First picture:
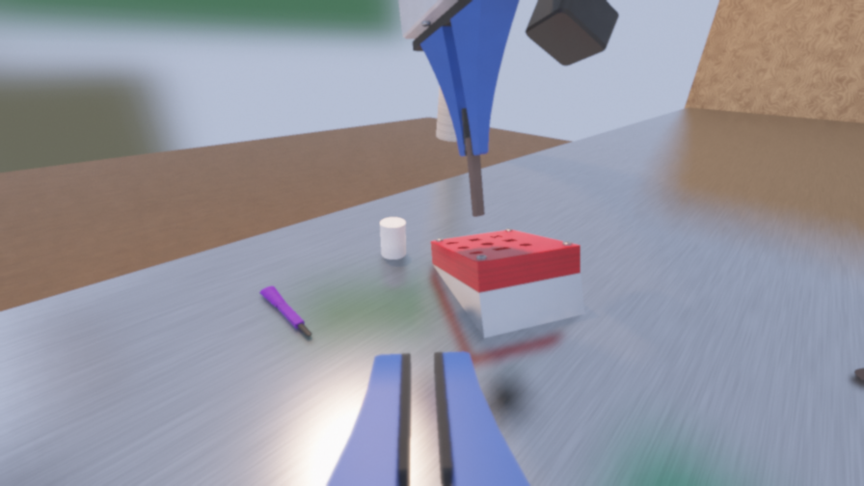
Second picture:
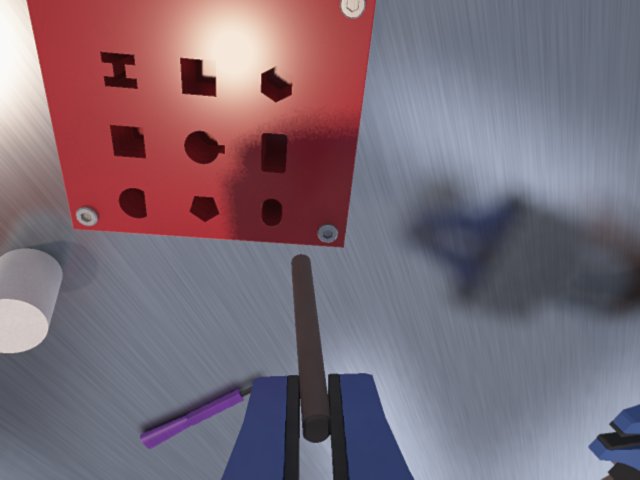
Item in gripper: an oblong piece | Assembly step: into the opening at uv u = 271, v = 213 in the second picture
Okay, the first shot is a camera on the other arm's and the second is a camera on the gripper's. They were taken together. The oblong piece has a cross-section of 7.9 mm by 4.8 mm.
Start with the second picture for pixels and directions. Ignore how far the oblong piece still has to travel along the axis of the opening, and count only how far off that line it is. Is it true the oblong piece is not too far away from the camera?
No

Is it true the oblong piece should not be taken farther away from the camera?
Yes

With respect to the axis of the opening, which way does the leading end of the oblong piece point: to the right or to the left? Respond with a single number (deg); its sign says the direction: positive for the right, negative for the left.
-5

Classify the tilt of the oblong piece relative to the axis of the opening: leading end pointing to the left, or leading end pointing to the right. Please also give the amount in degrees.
Left, 5°

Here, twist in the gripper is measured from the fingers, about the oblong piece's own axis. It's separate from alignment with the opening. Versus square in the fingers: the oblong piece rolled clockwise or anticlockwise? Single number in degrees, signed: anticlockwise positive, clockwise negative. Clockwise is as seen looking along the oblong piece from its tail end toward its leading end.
-1

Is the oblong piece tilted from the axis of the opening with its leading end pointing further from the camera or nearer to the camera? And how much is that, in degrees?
Nearer, 4°

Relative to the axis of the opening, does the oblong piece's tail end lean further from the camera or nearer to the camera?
Further

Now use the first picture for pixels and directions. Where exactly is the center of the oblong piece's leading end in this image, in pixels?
[478, 215]

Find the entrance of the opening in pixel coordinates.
[476, 252]

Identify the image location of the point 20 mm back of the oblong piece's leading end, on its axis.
[475, 181]

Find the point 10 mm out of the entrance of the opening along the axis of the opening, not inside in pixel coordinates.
[475, 237]

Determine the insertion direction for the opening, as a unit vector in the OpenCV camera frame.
[0.08, 0.98, 0.20]

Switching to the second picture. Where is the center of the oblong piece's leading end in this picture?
[300, 265]

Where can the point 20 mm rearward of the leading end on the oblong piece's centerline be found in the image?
[306, 323]

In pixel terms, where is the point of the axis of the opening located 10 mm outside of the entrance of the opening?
[268, 229]

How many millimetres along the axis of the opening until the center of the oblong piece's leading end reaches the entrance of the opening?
24.6 mm

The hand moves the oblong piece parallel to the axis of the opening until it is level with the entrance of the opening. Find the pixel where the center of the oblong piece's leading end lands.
[303, 220]

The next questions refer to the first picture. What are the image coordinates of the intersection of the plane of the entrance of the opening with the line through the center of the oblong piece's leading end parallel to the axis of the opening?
[480, 255]
